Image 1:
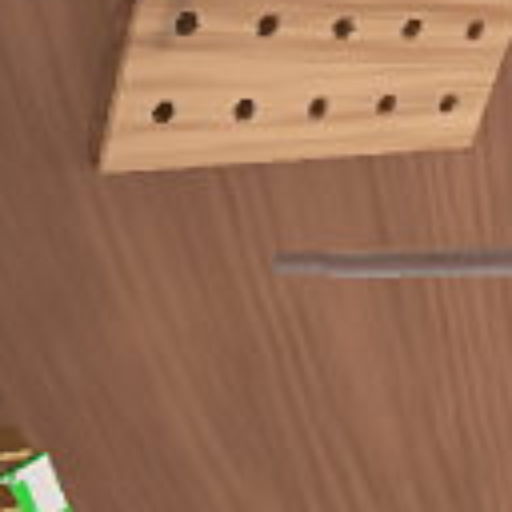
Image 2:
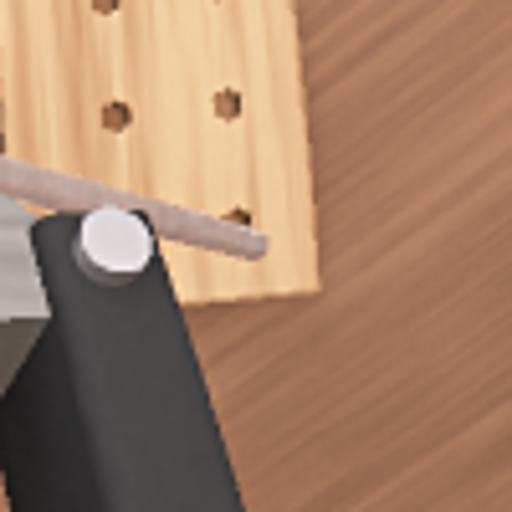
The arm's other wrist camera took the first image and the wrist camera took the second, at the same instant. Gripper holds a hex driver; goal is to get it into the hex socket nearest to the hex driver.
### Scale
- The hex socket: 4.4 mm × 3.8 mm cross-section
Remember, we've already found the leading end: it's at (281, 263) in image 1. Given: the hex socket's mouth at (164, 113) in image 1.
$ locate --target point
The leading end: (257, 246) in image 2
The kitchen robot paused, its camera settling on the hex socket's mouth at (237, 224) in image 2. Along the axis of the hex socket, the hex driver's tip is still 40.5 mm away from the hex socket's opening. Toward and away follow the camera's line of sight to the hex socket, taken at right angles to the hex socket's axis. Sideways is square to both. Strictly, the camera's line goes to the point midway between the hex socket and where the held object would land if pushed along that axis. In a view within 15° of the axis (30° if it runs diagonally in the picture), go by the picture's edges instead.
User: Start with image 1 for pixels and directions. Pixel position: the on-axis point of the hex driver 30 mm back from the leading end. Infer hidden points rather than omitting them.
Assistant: (449, 262)

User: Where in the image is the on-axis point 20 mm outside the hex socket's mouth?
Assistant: (223, 182)

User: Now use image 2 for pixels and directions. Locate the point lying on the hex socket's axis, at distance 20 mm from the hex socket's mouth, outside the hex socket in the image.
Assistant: (245, 223)

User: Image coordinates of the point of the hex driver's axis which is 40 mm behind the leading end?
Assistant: (43, 187)

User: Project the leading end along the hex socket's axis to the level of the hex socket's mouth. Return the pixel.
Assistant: (238, 244)

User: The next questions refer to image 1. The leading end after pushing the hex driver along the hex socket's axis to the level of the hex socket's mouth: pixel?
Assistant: (151, 114)

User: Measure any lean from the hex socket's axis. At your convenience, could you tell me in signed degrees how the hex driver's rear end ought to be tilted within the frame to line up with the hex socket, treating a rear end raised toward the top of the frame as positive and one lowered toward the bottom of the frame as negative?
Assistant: -32°

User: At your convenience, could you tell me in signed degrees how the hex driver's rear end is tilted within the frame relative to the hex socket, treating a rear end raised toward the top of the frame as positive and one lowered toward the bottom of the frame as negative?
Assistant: +32°

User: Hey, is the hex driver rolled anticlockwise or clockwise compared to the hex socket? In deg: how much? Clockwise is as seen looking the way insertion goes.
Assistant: Can't tell exactly from this view: somewhere between 32° clockwise and 12° anticlockwise. A closer look or another angle would help.

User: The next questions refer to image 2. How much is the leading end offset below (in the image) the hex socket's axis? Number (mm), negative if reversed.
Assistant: +3

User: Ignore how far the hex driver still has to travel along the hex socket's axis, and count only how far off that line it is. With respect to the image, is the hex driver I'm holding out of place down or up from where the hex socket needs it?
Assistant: down
